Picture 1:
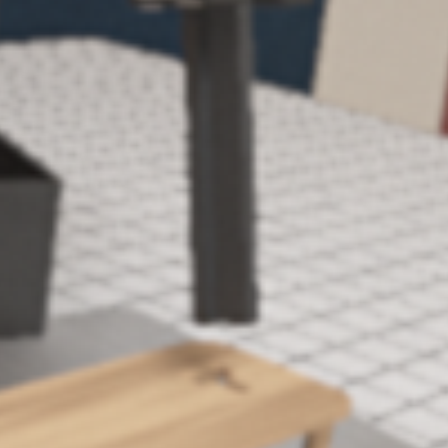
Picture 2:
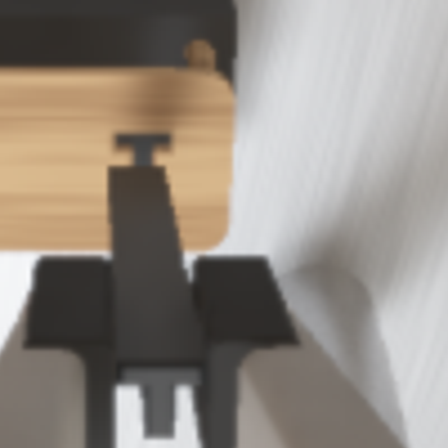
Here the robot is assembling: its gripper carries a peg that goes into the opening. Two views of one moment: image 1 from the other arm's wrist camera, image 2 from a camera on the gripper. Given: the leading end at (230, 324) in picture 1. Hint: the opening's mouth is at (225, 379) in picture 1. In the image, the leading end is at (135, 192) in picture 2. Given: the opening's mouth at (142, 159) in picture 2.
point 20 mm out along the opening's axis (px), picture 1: (241, 276)
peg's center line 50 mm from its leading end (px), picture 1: (222, 46)
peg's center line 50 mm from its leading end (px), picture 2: (148, 298)
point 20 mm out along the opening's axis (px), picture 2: (144, 217)
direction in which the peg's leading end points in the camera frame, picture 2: [0.00, -0.18, 0.98]
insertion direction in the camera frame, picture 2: [0.03, -0.40, 0.91]
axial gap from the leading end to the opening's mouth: 11 mm
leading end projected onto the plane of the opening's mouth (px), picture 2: (135, 161)
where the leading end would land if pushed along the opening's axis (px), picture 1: (221, 382)
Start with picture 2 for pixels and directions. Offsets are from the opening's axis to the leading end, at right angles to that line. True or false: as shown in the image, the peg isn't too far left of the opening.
False
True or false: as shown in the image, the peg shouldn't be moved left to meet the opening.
True
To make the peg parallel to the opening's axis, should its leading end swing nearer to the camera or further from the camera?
nearer
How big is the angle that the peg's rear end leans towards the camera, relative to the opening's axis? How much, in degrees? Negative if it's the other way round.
+13
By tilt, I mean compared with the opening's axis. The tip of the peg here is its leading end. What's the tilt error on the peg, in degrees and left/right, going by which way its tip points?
2° left
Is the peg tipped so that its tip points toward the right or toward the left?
Its tip points toward the left.
